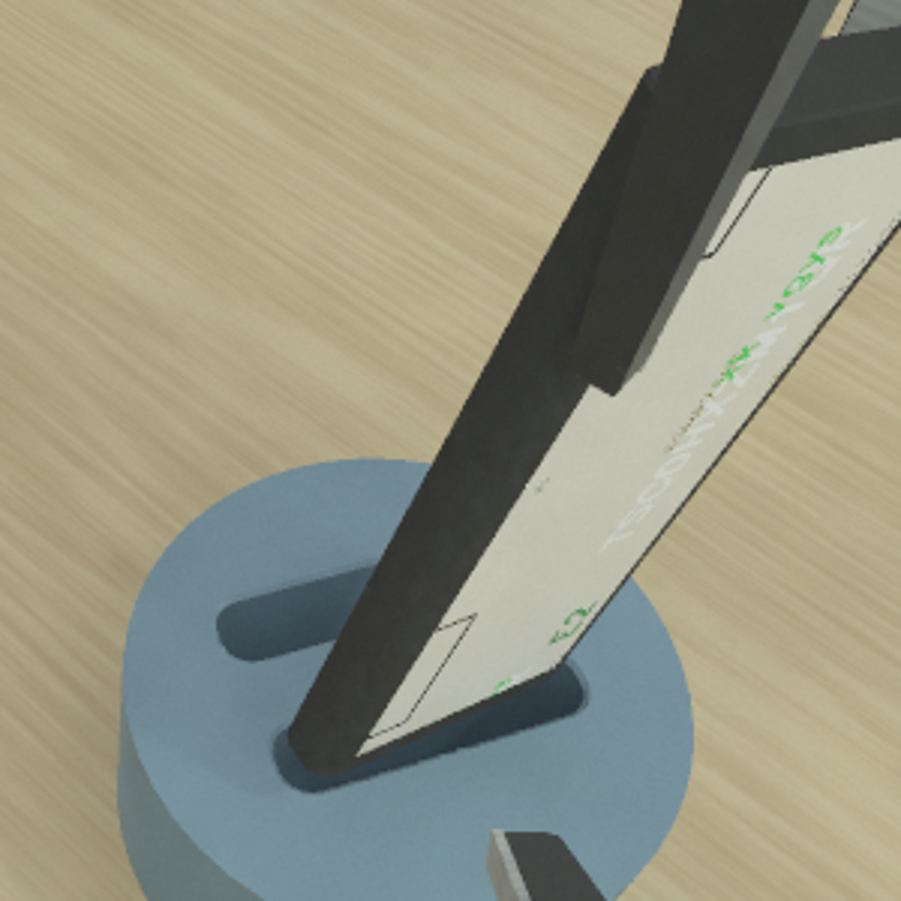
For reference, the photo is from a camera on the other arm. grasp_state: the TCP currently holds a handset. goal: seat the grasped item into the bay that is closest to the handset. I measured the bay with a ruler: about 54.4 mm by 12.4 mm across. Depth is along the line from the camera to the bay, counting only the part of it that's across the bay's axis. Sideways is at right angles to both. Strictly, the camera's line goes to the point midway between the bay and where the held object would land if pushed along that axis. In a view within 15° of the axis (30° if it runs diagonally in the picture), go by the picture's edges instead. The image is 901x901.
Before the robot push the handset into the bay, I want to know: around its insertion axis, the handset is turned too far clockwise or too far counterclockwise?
Too far counterclockwise

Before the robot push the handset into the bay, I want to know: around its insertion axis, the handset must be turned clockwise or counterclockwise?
Clockwise

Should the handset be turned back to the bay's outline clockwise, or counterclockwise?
clockwise

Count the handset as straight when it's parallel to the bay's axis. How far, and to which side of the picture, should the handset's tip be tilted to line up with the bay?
7° to the right

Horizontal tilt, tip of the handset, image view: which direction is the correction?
Right

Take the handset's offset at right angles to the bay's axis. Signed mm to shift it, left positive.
-2 mm

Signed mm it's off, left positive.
2 mm

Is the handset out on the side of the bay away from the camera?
No

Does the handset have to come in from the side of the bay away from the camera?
No

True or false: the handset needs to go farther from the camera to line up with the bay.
True

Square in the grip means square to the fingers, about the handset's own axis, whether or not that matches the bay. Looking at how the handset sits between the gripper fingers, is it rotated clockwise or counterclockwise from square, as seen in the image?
Clockwise

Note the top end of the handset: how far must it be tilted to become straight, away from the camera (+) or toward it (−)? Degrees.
-9°
